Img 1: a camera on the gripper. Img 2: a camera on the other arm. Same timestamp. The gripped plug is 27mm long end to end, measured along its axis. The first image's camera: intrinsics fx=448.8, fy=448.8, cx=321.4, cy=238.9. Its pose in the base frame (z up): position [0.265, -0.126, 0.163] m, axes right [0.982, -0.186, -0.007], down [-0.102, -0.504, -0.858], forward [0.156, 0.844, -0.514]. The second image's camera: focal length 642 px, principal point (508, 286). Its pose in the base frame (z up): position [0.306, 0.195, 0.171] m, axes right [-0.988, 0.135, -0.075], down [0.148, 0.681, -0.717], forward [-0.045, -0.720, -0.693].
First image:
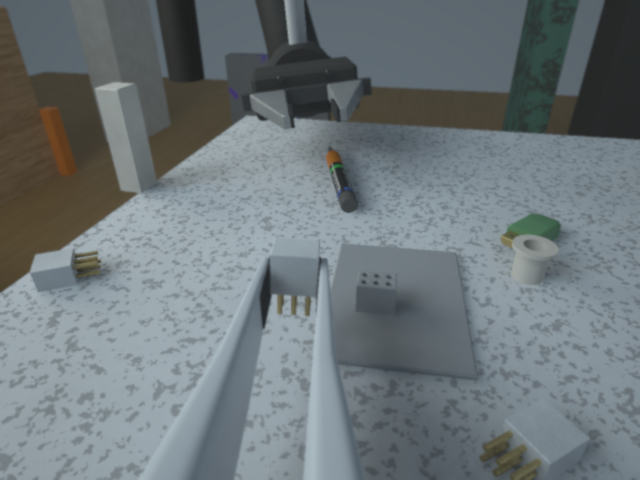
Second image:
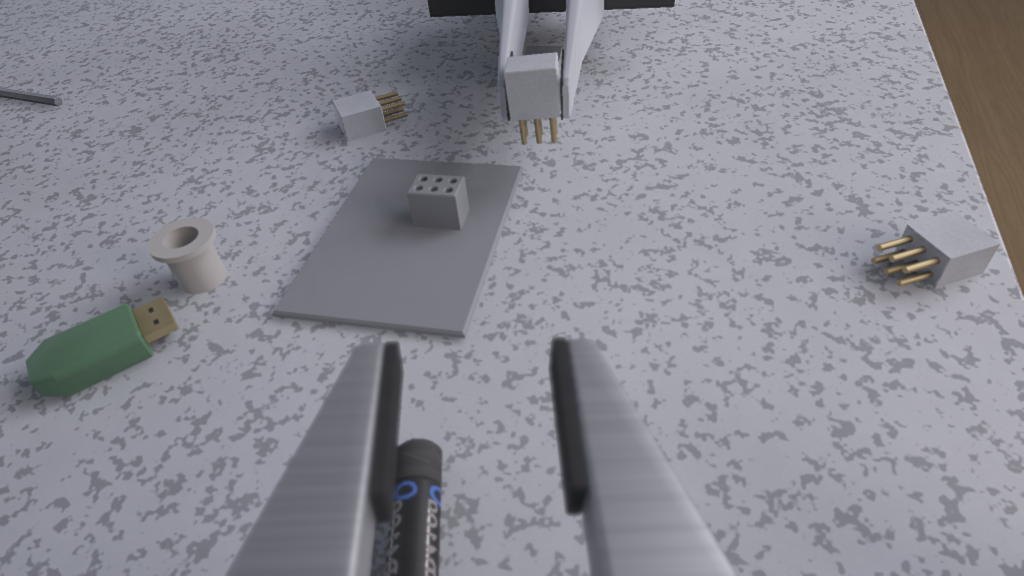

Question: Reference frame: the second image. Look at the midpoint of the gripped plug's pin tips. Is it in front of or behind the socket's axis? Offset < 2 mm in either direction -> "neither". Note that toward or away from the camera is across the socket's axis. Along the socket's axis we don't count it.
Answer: behind
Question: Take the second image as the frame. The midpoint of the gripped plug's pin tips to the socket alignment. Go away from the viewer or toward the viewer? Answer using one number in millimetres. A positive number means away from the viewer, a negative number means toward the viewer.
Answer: -17.2
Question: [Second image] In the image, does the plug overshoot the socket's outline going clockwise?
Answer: No.
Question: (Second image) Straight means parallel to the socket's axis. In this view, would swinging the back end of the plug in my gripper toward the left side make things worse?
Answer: Yes
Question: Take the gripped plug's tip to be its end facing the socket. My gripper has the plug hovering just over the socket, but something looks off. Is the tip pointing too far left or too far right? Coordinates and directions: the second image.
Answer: Too far right.
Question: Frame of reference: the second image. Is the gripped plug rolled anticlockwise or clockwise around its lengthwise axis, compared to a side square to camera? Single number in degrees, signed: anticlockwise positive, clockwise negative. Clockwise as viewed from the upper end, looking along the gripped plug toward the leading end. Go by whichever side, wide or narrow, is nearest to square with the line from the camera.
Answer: -7
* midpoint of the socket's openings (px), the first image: (377, 279)
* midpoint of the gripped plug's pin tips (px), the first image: (294, 309)
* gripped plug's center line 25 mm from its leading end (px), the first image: (295, 253)
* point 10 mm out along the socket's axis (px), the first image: (378, 259)
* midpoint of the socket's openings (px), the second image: (435, 184)
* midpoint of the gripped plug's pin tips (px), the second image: (539, 138)
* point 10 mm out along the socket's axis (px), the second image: (430, 158)
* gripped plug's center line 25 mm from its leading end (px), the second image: (531, 69)
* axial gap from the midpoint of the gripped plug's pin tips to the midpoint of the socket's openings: 2.2 mm
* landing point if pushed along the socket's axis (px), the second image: (540, 144)
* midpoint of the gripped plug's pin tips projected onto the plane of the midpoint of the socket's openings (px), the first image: (294, 313)
